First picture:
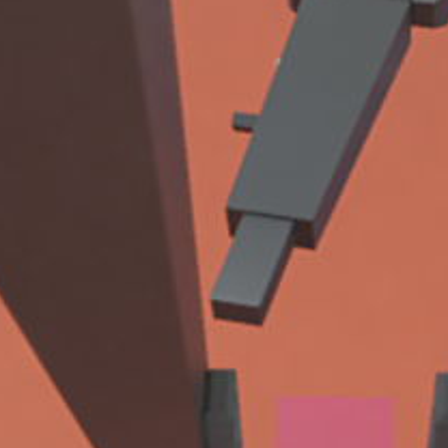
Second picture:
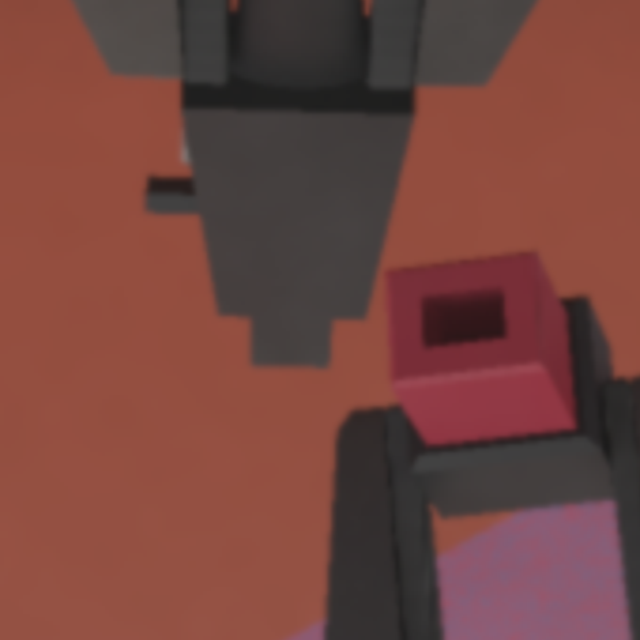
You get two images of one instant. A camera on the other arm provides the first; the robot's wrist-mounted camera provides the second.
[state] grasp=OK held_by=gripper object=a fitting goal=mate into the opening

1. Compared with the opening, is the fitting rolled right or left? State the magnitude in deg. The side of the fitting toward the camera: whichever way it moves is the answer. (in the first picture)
4 deg left
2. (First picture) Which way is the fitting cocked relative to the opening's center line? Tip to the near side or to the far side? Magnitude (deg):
4 deg to the far side
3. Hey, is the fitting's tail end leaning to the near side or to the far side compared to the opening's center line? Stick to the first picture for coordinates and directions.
near side
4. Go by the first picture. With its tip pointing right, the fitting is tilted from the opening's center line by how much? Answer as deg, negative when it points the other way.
-15
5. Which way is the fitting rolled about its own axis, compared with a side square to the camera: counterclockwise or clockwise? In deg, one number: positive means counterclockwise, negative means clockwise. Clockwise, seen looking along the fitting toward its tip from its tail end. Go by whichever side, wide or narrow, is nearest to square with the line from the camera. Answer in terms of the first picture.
-22
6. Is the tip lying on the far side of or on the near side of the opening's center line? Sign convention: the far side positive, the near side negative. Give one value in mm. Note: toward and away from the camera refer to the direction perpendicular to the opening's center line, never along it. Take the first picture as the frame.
-3.8
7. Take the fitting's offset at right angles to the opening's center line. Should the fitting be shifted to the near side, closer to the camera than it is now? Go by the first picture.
No
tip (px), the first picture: (235, 312)
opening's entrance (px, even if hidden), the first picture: (335, 424)
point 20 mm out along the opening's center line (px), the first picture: (337, 265)
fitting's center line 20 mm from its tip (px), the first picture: (298, 162)
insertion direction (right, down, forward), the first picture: [-0.03, 0.81, -0.58]
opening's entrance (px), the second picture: (463, 317)
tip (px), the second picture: (291, 345)
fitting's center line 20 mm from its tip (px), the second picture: (294, 229)
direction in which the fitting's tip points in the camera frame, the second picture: [0.00, 0.45, 0.89]
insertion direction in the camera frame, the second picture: [0.26, 0.47, 0.84]
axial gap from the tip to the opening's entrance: 9.4 mm
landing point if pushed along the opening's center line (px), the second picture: (327, 396)
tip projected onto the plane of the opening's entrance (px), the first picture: (229, 390)
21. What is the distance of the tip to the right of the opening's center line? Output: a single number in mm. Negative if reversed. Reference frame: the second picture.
-9.0
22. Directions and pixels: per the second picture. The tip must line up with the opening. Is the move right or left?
right
